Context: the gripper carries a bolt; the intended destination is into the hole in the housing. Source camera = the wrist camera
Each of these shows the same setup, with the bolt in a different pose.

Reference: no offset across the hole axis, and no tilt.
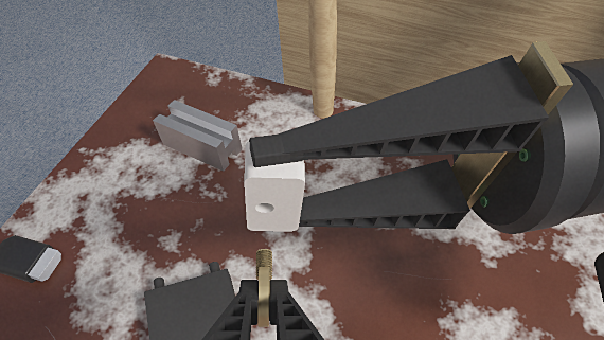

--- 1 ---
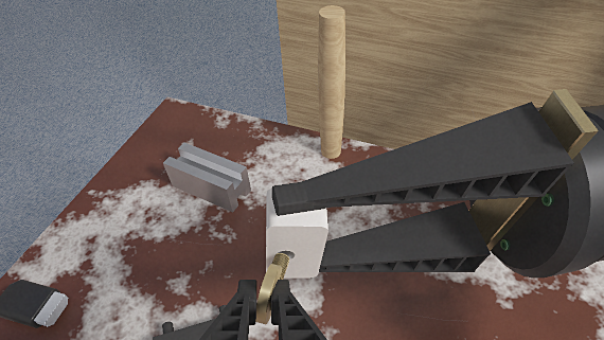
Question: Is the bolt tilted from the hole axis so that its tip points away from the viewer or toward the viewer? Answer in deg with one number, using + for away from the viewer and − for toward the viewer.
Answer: 13
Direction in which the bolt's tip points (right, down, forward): [0.22, -0.70, 0.68]

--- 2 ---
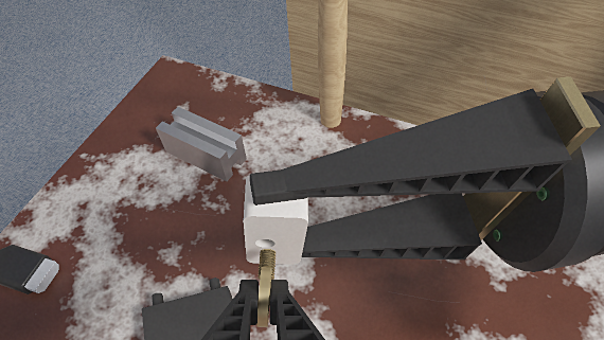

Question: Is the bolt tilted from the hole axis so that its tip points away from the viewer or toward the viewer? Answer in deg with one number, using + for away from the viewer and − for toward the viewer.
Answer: -1
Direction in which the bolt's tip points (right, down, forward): [0.03, -0.91, 0.41]

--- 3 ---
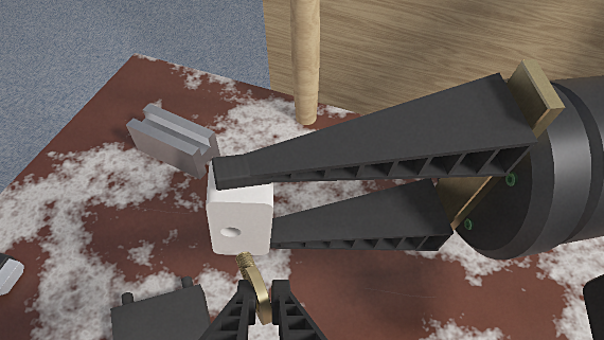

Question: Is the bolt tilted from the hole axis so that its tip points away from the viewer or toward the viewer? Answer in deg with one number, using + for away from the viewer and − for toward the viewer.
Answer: 10
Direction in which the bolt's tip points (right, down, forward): [-0.40, -0.78, 0.49]

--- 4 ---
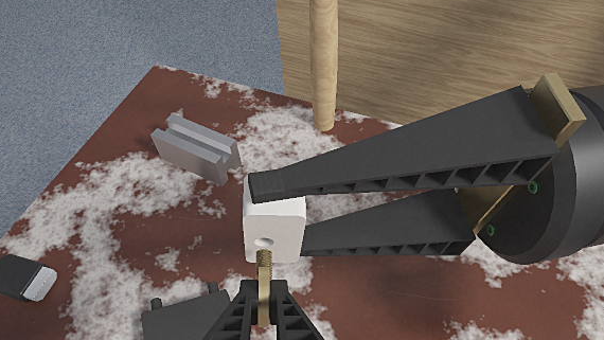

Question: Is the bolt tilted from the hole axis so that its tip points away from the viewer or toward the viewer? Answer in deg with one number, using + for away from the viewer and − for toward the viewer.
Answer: 0
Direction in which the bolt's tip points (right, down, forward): [-0.05, -0.89, 0.44]

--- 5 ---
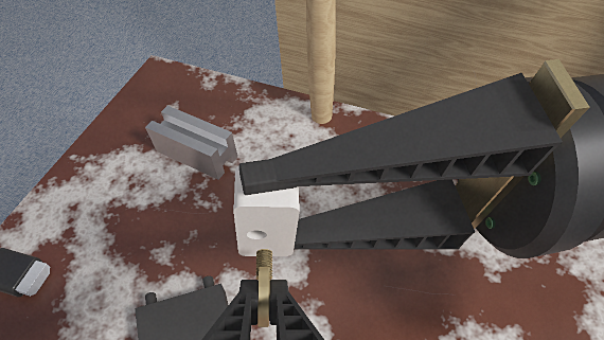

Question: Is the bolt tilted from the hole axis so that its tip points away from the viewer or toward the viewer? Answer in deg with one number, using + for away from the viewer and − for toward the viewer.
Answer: 0
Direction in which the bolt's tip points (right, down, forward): [-0.04, -0.90, 0.43]

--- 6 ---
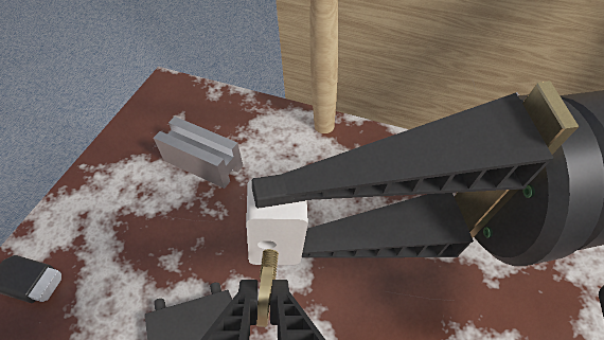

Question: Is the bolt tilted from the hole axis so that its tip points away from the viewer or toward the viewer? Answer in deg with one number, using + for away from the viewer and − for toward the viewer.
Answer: 1
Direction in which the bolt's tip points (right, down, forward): [0.06, -0.89, 0.46]

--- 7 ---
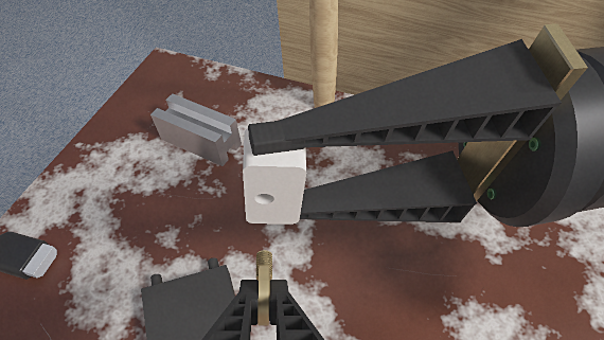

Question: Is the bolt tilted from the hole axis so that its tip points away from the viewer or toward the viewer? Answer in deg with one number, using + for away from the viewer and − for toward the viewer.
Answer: 9
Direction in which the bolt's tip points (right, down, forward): [-0.06, -0.81, 0.58]
